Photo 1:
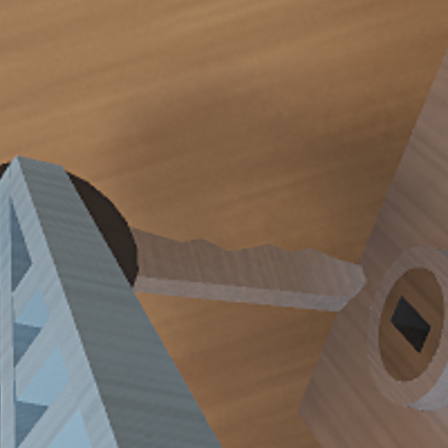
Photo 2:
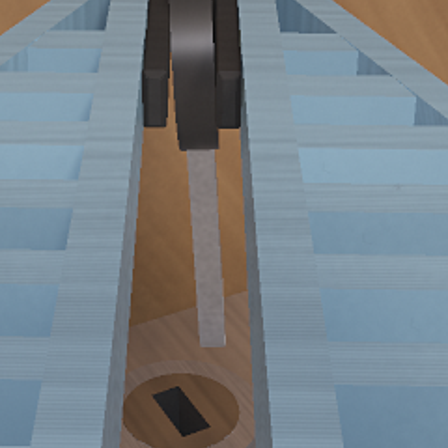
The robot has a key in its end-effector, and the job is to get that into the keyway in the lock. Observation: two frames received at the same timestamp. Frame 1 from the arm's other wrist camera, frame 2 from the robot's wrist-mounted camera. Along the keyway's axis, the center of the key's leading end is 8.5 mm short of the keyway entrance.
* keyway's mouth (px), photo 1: (410, 324)
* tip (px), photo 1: (358, 280)
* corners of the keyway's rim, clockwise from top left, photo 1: (401, 295), (431, 326), (420, 354), (390, 321)
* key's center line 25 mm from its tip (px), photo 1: (150, 259)
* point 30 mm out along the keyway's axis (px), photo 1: (167, 263)
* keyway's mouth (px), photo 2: (180, 411)
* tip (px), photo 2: (213, 340)
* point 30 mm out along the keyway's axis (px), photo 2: (177, 169)
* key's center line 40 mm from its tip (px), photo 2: (193, 17)
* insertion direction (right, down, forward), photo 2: [0.02, 0.93, 0.36]
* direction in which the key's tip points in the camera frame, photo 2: [0.06, 0.88, 0.48]
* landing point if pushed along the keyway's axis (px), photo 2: (213, 404)
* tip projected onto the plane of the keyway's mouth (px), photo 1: (426, 297)

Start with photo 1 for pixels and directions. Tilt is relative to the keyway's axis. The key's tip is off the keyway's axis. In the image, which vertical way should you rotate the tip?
Down

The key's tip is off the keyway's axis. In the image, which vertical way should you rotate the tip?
Down

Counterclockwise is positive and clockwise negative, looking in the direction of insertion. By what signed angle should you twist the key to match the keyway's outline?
+28°

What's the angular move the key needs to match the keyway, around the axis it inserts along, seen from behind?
28 degrees counterclockwise

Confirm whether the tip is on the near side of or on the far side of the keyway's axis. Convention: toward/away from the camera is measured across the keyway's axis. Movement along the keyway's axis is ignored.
near side

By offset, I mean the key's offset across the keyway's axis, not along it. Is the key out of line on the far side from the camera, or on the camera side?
On the camera side, 1.9 mm.

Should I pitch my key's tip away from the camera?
No.

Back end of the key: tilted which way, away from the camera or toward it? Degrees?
Toward the camera, 3°

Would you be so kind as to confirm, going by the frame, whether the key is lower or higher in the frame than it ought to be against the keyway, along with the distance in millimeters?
Higher, 3.2 mm
